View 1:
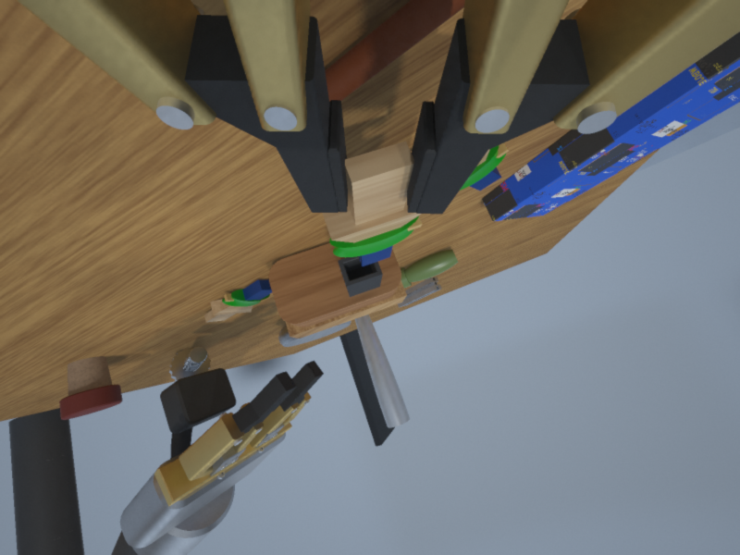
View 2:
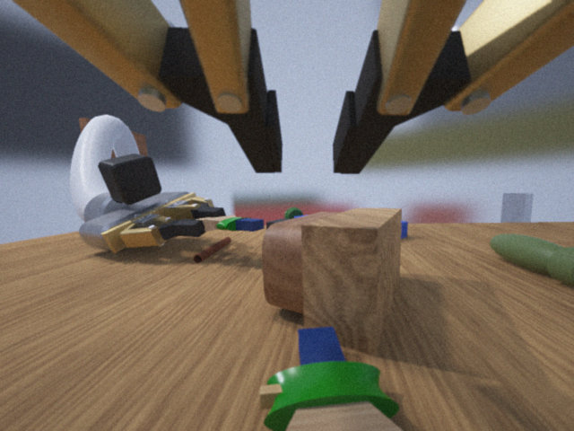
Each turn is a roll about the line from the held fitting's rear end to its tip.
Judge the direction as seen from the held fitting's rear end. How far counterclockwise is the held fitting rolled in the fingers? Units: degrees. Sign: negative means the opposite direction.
+20
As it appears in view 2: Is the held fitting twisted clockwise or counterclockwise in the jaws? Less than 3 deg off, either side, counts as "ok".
clockwise
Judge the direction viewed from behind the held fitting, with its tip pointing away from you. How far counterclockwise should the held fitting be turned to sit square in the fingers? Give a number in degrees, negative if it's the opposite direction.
-20
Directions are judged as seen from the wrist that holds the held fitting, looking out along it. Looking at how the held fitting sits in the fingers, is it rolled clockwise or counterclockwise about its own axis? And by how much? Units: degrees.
20 deg counterclockwise
